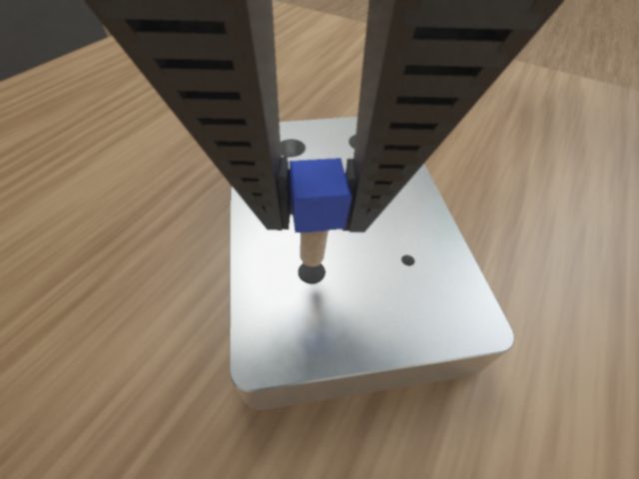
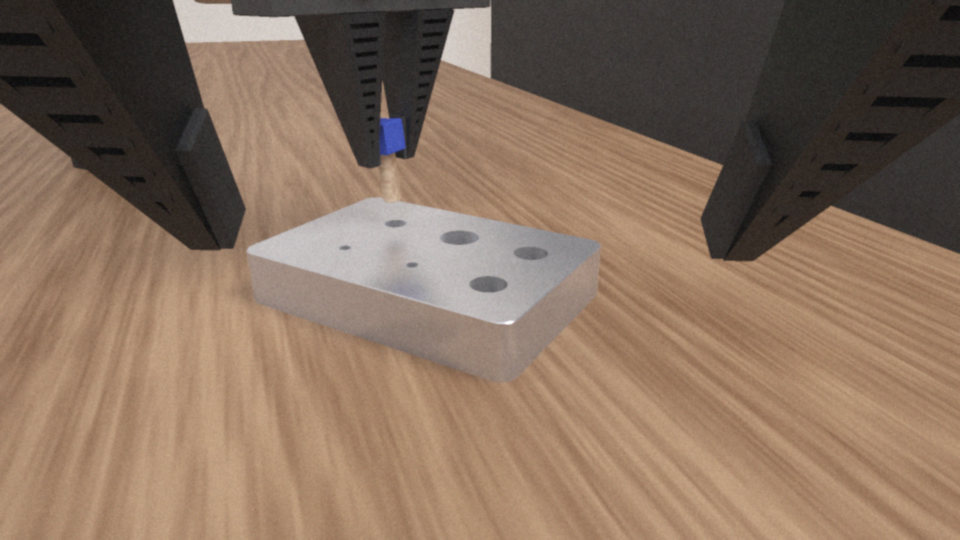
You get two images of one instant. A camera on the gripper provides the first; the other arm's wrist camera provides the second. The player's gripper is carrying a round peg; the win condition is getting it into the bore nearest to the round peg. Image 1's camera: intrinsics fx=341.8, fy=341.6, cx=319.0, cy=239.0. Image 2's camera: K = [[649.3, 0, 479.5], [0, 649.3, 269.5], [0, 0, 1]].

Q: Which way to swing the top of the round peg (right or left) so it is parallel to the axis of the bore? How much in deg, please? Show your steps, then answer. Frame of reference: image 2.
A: Tip at (392, 200)
30 mm back along its center line: (381, 128)
If it were straight, that would be at (388, 128)
The difference has a component of 6.8 px left
At about 2.52 px/mm, that's 6.8 / 2.52 = 2.7 mm
Its top leans asin(2.7 / 30) = 5° that way, so its tip points right
Answer: Right, 5°
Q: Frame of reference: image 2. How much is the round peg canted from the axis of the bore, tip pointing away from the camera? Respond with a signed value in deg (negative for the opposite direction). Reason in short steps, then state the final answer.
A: If it were straight, the round peg would be seen about 72° from end-on
It's seen about 74° from end-on
Its top leans 74 - 72 = 2° away from the camera, so its tip points toward the camera
Answer: -2
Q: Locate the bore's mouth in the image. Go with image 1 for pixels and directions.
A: (311, 271)
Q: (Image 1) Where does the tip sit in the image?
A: (311, 256)
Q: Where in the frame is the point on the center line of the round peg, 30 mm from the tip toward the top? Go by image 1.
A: (318, 186)
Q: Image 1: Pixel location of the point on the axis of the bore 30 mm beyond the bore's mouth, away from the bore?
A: (311, 206)
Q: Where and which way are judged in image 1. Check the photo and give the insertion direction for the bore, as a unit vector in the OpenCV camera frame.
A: [-0.02, 0.62, 0.79]
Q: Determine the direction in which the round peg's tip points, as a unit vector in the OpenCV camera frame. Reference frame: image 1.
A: [-0.07, 0.55, 0.83]
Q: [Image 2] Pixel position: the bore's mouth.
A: (395, 223)
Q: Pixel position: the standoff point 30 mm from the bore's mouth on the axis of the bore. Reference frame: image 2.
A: (391, 153)
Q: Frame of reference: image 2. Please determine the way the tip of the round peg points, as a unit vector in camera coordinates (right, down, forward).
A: [0.09, 0.92, 0.39]
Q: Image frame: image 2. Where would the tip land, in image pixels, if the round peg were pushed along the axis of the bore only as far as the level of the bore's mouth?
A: (393, 223)
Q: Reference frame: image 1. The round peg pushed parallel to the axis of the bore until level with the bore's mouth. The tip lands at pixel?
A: (311, 274)
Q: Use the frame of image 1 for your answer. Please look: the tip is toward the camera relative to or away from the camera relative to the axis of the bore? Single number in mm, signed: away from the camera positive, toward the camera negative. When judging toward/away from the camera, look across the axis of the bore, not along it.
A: -1.0
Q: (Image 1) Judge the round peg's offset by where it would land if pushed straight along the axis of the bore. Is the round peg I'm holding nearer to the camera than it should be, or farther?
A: It's nearer than it should be.
